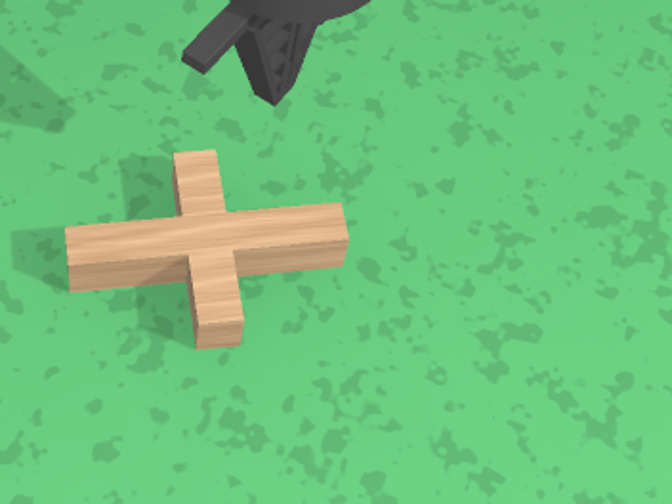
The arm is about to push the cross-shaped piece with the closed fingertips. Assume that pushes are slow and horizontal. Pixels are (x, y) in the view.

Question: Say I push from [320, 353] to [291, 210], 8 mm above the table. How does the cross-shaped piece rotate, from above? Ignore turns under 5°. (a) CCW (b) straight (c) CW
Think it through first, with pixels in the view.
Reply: In the view, it goes mostly up.
The center of mass is at [206, 247].
The push's line passes right of the center of mass.
Pushing up, right of the center of mass, turns it counterclockwise.
Answer: a
